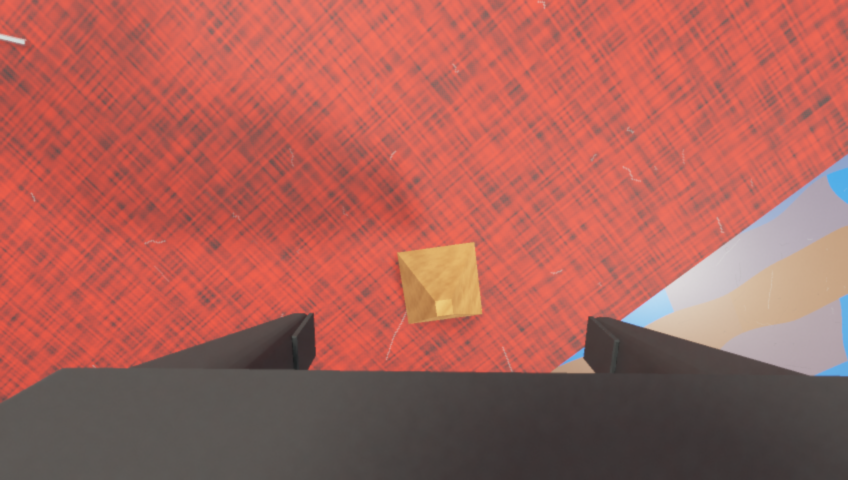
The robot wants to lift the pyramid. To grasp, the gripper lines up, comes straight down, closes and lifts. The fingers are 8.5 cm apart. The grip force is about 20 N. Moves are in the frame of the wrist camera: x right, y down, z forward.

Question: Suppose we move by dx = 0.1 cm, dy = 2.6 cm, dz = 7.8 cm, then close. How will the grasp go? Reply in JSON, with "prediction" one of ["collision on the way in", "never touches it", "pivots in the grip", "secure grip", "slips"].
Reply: {"prediction": "never touches it"}

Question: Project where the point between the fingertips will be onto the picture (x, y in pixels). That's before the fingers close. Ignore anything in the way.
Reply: (441, 346)

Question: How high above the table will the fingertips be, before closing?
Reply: 2.3 cm
